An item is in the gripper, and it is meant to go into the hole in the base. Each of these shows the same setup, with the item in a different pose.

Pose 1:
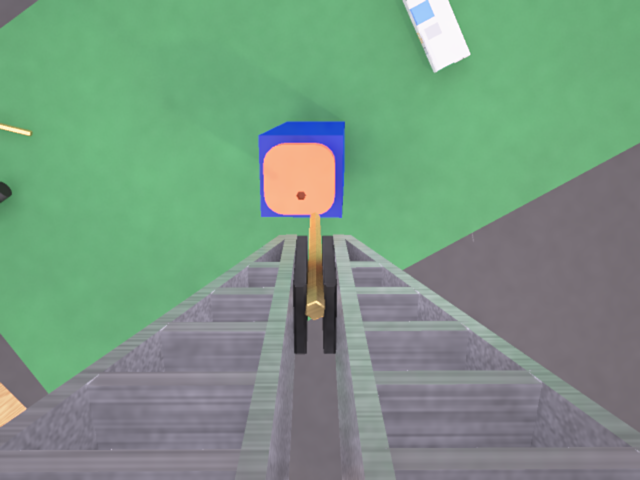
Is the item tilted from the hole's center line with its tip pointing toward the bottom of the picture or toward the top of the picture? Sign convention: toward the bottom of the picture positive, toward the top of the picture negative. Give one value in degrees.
+3

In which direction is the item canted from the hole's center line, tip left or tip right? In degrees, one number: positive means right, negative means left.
-4

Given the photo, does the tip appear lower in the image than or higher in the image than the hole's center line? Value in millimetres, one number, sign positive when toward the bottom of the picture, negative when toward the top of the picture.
+2.5

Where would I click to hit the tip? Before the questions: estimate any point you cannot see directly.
[314, 216]

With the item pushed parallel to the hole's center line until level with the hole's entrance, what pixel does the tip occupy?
[318, 202]

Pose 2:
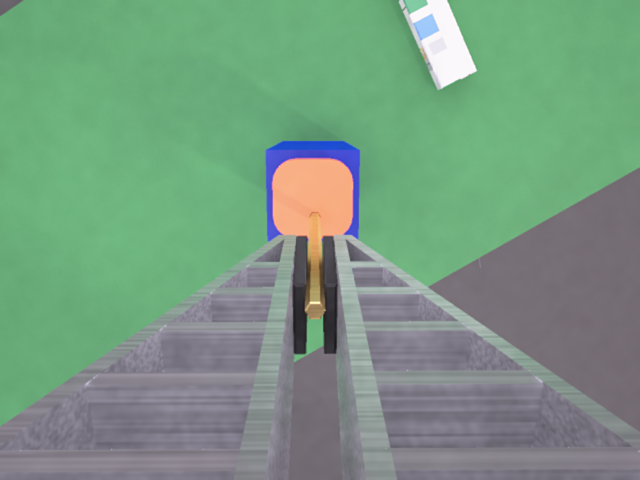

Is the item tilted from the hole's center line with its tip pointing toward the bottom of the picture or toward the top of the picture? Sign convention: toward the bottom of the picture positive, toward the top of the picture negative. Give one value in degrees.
0

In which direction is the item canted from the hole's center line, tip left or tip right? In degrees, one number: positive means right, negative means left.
0

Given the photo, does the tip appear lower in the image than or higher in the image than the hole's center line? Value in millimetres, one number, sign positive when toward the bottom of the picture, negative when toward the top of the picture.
0.0

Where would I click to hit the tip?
[314, 216]

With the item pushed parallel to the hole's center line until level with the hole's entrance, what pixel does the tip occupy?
[314, 216]

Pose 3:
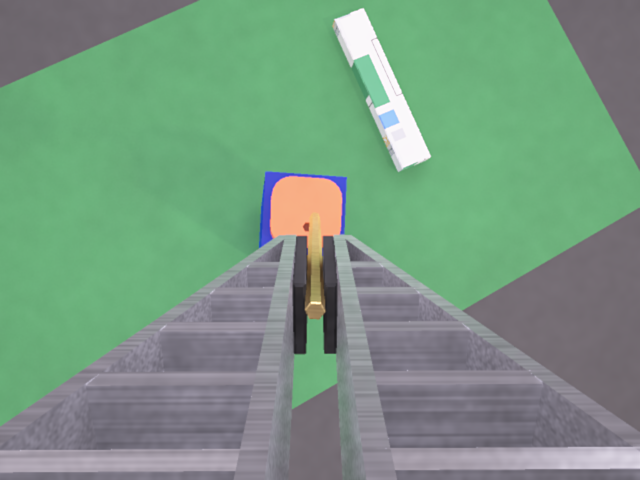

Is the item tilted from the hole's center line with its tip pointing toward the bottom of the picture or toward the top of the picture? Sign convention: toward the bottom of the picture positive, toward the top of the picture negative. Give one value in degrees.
-17

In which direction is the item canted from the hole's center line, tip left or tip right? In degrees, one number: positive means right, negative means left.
+6

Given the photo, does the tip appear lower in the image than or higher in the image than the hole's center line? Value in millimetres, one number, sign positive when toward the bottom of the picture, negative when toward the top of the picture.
-1.1

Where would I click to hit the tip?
[314, 216]

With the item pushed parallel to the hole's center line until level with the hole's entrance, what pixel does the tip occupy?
[308, 224]

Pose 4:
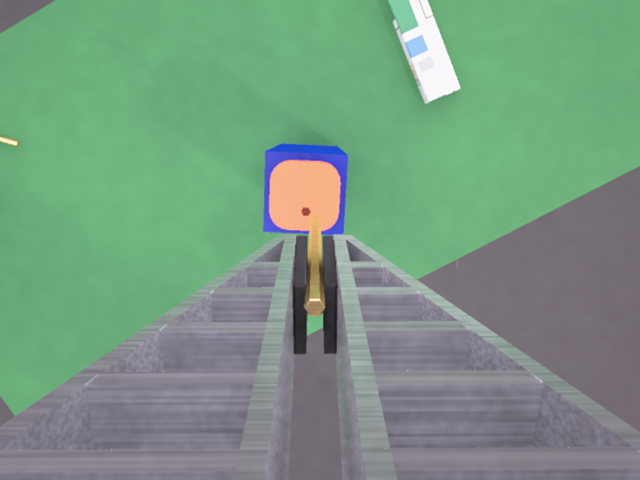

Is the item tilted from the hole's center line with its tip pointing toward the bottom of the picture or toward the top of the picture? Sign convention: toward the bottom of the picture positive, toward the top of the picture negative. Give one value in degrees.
+1

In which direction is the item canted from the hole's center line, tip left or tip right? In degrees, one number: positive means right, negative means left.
0

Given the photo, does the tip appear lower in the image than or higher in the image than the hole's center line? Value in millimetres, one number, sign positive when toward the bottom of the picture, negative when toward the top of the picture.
-1.1

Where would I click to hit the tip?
[315, 219]

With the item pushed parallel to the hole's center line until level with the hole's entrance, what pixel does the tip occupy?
[315, 208]

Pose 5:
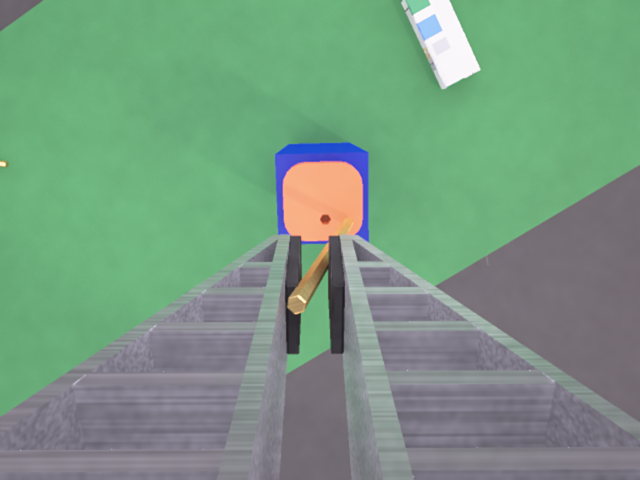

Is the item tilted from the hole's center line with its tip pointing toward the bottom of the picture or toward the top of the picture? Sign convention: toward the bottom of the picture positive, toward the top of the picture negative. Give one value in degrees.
+2

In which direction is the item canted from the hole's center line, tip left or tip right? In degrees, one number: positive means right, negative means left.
+9

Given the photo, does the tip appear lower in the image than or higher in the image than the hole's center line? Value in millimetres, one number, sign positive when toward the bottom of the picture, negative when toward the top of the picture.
+0.5

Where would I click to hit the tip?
[348, 222]

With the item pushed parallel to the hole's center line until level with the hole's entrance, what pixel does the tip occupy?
[348, 220]

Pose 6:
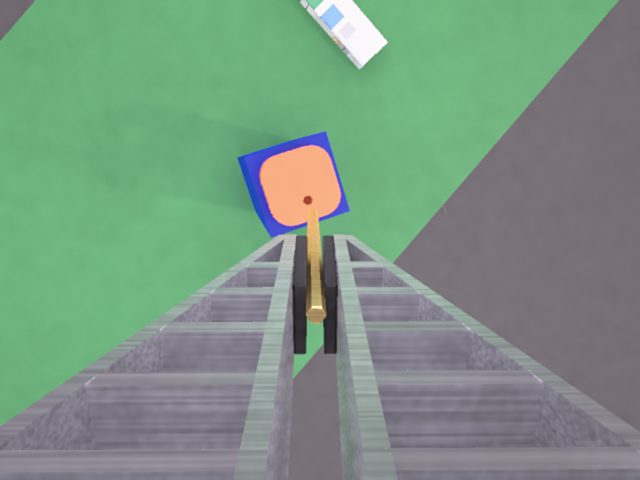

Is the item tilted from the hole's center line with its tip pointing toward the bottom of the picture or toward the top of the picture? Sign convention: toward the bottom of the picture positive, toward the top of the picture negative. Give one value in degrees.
-5

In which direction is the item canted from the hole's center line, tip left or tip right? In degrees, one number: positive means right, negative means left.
+9

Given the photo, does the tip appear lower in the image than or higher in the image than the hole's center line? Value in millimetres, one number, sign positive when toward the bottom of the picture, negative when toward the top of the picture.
+2.6

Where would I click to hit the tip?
[312, 212]

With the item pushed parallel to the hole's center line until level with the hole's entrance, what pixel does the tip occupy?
[304, 208]

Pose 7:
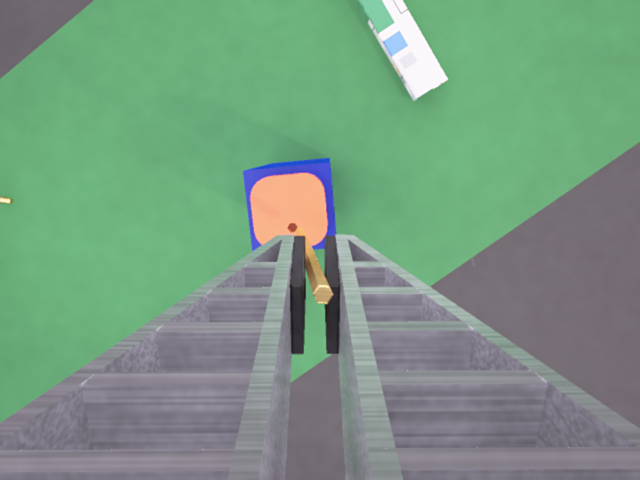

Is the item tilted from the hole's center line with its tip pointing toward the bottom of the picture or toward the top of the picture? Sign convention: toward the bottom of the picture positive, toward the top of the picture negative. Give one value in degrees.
+2

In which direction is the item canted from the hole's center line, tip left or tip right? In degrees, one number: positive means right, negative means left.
-6

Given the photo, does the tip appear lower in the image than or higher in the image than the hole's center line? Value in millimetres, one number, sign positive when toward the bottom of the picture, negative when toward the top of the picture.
-0.5

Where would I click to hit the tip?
[299, 231]

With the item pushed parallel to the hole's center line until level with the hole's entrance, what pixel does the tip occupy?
[301, 226]

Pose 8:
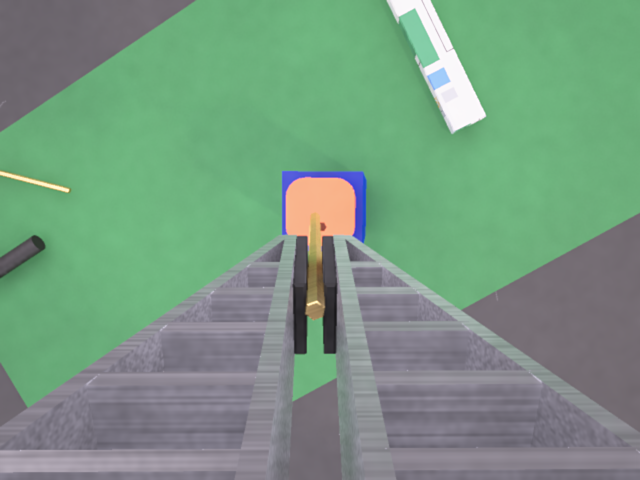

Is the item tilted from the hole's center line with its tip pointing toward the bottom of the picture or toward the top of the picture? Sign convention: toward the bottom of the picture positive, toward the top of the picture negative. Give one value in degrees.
-8

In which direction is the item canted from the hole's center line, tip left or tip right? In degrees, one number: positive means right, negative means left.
-6

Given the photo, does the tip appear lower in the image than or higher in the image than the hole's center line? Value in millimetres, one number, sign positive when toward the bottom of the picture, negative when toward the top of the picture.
-4.4

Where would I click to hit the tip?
[314, 216]

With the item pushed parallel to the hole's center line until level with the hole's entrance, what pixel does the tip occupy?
[322, 214]
